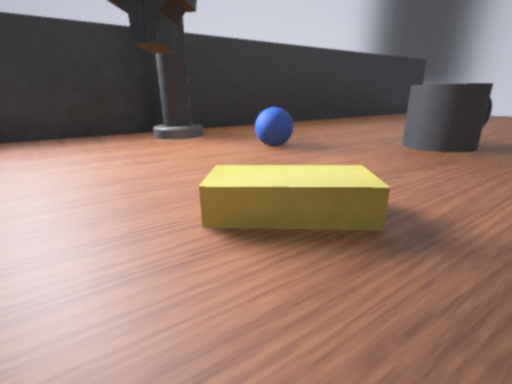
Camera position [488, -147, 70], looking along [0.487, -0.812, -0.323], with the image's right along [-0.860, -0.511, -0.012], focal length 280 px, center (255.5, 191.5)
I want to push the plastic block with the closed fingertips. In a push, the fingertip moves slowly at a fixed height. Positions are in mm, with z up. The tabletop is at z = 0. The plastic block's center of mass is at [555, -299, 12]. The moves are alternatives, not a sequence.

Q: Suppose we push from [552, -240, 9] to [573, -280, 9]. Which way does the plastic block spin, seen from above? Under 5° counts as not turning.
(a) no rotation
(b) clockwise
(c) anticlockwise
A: b

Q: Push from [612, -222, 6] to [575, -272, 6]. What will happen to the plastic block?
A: It slides along with almost no turn.

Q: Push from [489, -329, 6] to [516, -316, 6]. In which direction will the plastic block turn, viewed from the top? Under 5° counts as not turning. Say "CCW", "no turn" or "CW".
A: no turn

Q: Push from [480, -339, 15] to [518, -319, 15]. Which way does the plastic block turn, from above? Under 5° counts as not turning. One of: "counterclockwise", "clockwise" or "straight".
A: straight

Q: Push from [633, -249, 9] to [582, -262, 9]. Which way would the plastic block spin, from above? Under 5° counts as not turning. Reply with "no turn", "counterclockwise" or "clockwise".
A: counterclockwise

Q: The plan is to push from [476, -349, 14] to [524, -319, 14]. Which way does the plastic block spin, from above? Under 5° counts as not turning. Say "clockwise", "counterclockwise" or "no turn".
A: no turn
